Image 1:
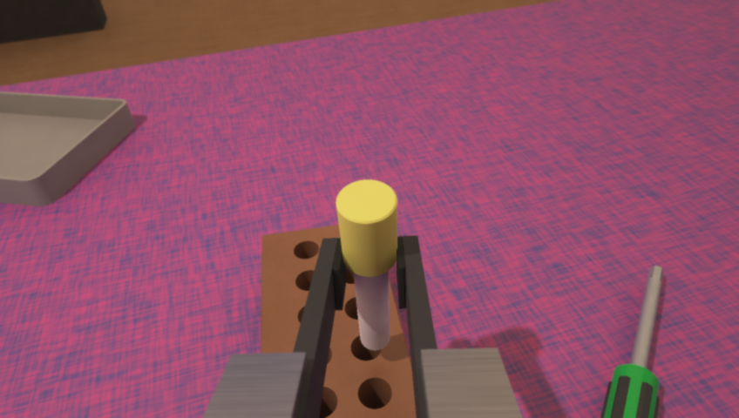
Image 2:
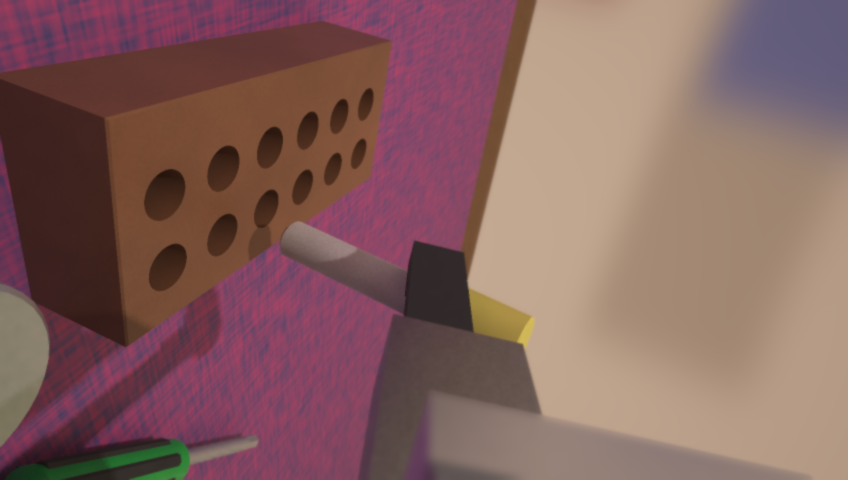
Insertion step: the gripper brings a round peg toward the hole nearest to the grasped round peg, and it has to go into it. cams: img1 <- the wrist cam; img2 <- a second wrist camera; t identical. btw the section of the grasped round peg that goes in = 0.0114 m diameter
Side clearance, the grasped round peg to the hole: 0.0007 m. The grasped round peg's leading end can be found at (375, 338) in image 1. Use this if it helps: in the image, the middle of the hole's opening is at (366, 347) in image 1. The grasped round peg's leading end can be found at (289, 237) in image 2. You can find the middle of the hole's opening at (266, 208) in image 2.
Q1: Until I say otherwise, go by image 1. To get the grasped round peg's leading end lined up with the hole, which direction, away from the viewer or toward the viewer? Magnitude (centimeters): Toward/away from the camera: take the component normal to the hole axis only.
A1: Away, 0.5 cm
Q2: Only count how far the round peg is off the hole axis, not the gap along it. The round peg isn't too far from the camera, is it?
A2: No, it isn't.
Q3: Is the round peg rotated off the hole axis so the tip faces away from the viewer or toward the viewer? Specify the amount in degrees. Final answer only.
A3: Away, 7°
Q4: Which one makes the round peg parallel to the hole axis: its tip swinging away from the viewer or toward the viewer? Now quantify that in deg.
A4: Toward, 7°
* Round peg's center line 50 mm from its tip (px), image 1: (370, 258)
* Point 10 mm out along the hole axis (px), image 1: (365, 332)
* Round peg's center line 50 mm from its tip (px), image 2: (432, 305)
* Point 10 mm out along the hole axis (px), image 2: (294, 219)
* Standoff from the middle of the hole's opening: 1.2 cm
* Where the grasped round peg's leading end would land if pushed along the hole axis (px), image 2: (256, 223)
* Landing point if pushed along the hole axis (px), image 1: (376, 356)
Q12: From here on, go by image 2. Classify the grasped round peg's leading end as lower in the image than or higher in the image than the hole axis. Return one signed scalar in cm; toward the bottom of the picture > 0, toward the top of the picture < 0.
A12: 0.6
